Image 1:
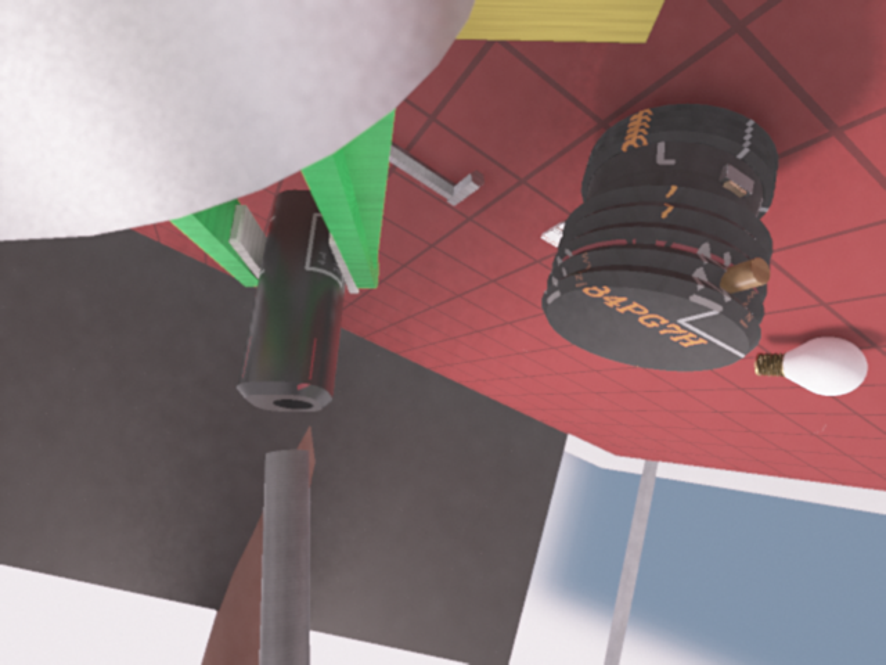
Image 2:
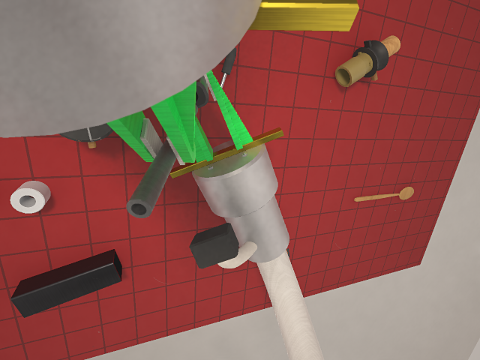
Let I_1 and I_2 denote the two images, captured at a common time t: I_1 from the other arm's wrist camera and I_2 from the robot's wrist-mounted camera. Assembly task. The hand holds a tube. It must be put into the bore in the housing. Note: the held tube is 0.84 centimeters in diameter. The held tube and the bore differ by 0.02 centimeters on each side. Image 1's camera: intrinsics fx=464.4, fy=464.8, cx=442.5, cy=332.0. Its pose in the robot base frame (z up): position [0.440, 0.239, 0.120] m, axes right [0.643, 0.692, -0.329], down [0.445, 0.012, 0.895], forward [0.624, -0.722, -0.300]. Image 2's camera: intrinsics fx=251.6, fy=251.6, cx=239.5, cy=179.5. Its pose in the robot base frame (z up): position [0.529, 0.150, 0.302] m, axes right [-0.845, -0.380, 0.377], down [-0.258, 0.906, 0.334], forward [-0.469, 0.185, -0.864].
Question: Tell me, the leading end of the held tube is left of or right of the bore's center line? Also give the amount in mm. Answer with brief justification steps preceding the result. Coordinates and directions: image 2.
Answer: Tip at x=192, y=109, bore at x=191, y=96
Gap along the axis ≈ 11.3 mm
Pushed straight in, it lands at x=192, y=104
Its miss has a component of 1.6 px right
Scale that way ≈ 1.43 px/mm
Offset = 1.6 / 1.43 = 1.1 mm
Final answer: 1.1 mm right
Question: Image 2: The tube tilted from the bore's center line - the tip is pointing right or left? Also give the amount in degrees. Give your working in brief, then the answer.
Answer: Tip at x=192, y=109
50 mm back along its center line: x=175, y=139
If it were straight, that would be at x=188, y=138
The difference has a component of 12.3 px left
At about 1.98 px/mm, that's 12.3 / 1.98 = 6.2 mm
Its tail end leans asin(6.2 / 50) = 7° that way, so its tip points right
Final answer: 7 degrees right
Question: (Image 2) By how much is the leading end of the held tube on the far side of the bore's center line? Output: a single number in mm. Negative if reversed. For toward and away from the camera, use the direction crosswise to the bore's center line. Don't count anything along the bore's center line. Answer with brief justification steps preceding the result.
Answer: Image 2: tip at x=192, y=109, bore at x=191, y=96
Image 1: tip at x=287, y=453, bore at x=293, y=404
Let g be the gap along the axis, d the offset away from image 2's camera, and s the offset to the right in image 2
s ≈ 1.1 mm
In image 2 it looks 7.9 mm out along the axis: 0.26 g + 0.97 d - 0.01 s = 7.9
In image 1 it looks 9.7 mm out along the axis: 0.97 g - 0.23 d - 0.06 s = 9.7
Solving: g = 11.3 mm, d = 5.1 mm
Final answer: +5.1
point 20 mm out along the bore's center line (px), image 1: x=279, y=501
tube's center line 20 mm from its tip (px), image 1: x=286, y=563
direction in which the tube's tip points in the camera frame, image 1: [-0.11, -0.93, 0.36]
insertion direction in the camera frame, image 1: [0.01, -0.92, 0.40]
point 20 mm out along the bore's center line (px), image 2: x=190, y=105
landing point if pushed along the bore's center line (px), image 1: x=295, y=398
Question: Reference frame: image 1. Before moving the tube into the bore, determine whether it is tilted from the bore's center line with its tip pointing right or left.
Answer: left
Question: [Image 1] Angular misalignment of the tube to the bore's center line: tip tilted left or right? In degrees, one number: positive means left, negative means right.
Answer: +7
